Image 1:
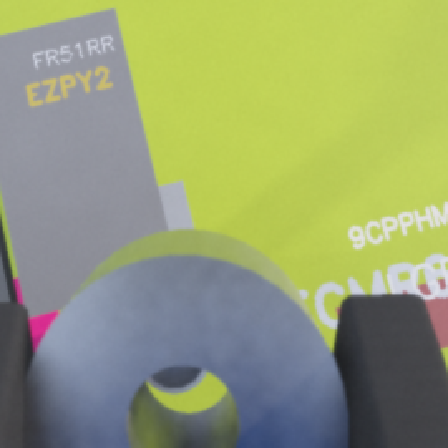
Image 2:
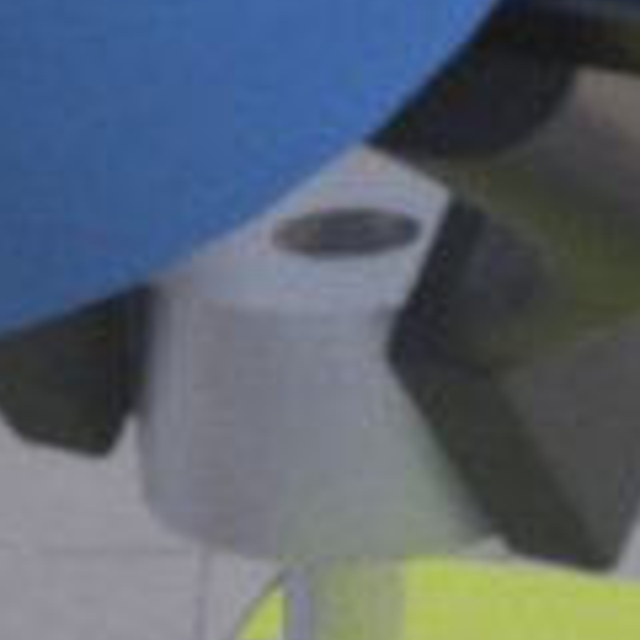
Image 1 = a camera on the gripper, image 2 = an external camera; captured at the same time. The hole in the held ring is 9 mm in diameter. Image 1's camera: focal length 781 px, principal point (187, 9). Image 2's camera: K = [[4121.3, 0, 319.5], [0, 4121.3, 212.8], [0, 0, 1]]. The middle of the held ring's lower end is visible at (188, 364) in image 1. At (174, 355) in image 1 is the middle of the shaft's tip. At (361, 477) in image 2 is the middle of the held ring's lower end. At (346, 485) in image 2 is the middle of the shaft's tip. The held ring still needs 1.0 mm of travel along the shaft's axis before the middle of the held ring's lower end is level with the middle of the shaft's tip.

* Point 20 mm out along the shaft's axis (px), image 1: (177, 424)
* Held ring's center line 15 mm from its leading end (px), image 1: (183, 422)
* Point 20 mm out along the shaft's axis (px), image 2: (349, 168)
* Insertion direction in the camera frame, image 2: [-0.01, 0.95, 0.32]
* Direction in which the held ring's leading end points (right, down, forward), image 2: [0.06, 0.95, 0.32]
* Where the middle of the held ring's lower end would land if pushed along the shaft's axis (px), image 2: (360, 493)
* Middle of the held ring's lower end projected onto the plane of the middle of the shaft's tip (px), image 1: (188, 362)
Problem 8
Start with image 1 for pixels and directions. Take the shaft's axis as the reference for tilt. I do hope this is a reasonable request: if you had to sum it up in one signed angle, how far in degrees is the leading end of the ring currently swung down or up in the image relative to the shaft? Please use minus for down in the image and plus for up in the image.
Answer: +2°
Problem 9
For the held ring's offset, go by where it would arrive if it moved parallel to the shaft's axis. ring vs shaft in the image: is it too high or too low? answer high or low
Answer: low
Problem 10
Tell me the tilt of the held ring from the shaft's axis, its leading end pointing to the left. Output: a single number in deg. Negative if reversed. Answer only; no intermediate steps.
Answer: -3
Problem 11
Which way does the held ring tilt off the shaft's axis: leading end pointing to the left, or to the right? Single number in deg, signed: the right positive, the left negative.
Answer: 3
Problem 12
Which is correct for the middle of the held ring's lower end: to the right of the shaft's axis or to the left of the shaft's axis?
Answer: Right
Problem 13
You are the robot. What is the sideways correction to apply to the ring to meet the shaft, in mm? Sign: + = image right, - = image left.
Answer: -1 mm
